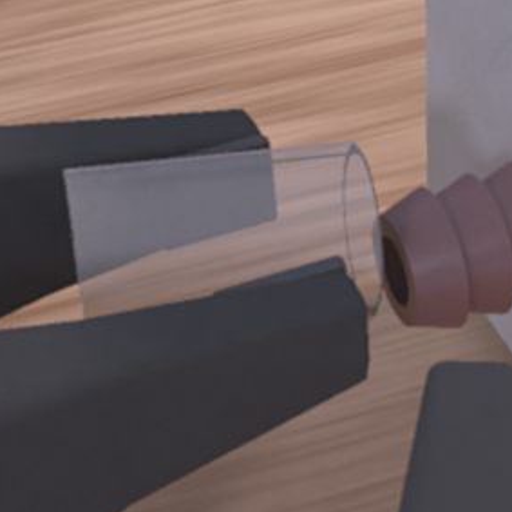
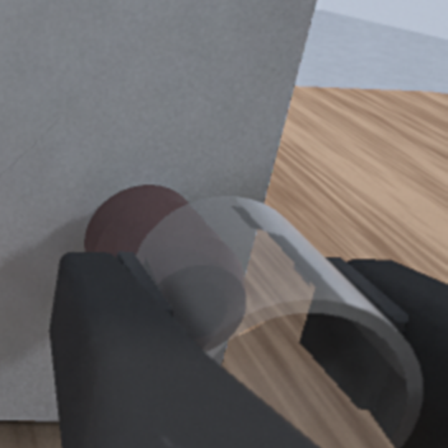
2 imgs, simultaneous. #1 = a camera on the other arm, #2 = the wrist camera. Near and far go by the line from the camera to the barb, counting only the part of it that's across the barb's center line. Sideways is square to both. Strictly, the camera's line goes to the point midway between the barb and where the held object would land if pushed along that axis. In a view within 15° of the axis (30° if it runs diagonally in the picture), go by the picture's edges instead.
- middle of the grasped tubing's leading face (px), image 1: (362, 231)
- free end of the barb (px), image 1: (394, 271)
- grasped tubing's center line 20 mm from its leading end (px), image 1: (185, 251)
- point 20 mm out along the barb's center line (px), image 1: (232, 319)
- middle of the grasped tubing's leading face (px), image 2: (216, 274)
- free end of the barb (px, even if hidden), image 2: (193, 311)
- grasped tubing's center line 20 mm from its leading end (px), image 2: (261, 345)
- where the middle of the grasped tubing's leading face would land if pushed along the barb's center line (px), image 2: (205, 261)
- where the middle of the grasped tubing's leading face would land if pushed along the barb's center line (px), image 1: (392, 222)
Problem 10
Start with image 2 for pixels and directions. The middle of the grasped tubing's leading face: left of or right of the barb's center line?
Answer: right
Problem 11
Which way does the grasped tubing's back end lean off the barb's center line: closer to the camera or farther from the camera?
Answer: closer
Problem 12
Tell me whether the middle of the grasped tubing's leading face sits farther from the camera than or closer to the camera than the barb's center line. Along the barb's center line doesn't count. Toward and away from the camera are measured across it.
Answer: closer
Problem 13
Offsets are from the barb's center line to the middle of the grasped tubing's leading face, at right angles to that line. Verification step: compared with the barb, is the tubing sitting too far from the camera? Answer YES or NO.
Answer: NO
